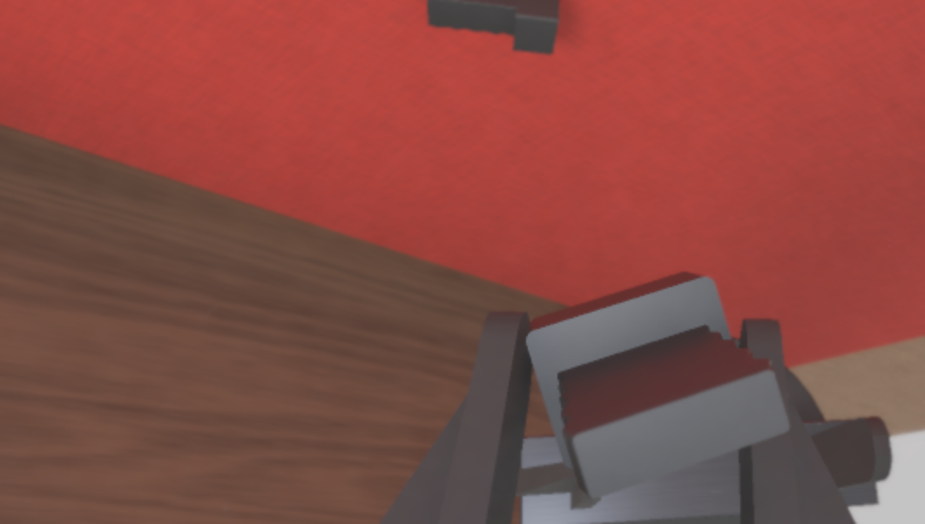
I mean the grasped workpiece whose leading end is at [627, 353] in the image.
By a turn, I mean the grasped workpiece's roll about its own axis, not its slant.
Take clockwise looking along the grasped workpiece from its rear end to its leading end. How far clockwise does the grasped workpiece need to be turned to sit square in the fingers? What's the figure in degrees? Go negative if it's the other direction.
18.8
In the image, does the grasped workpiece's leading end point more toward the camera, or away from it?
away
